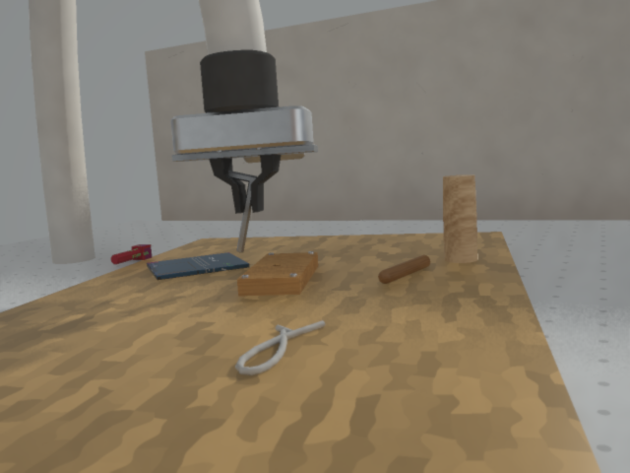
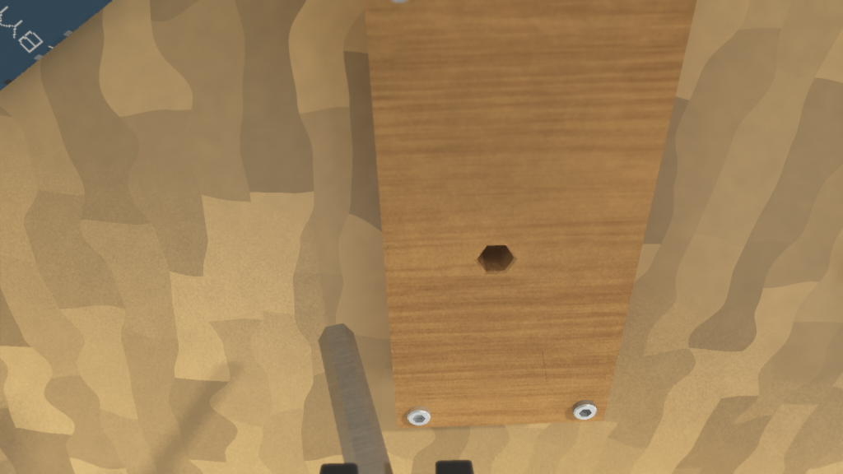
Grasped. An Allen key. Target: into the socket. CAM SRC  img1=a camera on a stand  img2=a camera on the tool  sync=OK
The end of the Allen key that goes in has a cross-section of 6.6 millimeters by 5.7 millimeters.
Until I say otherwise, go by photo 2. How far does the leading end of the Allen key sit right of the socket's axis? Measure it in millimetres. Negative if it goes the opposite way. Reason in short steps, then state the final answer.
Tip at (335, 334), socket at (495, 259)
Gap along the axis ≈ 14.1 mm
Pushed straight in, it lands at (341, 285)
Its miss has a component of 154.6 px left
Scale that way ≈ 4.97 px/mm
Offset = 154.6 / 4.97 = 31.1 mm
=> -31.1
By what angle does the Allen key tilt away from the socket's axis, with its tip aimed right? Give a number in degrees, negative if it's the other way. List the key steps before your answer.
Tip at (335, 334)
20 mm back along its center line: (356, 419)
If it were straight, that would be at (324, 424)
The difference has a component of 31.8 px right
At about 6.27 px/mm, that's 31.8 / 6.27 = 5.1 mm
Its back end leans asin(5.1 / 20) = 15° that way, so its tip points left
=> -15
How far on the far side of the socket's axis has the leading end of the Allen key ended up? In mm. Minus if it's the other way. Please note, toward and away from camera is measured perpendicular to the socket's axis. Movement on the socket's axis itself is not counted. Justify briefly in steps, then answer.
Photo 2: tip at (335, 334), socket at (495, 259)
Photo 1: tip at (240, 252), socket at (276, 265)
Let g be the gap along the axis, d the offset away from photo 2's camera, and s the offset to the right in photo 2
s ≈ -31.1 mm
In photo 2 it looks 8.2 mm out along the axis: 0.62 g + 0.77 d + 0.16 s = 8.2
In photo 1 it looks 14.2 mm out along the axis: 0.98 g - 0.19 d - 0.04 s = 14.2
Solving: g = 14.3 mm, d = 5.6 mm
=> 5.6
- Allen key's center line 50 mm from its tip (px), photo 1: (249, 196)
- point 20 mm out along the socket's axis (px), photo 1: (275, 243)
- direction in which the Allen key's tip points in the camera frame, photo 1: [-0.19, 0.97, 0.17]
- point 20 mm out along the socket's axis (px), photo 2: (509, 330)
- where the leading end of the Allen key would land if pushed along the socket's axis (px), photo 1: (241, 267)
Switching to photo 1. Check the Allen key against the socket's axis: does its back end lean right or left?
right
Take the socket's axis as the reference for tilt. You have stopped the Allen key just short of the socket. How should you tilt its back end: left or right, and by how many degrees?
Left, 14°
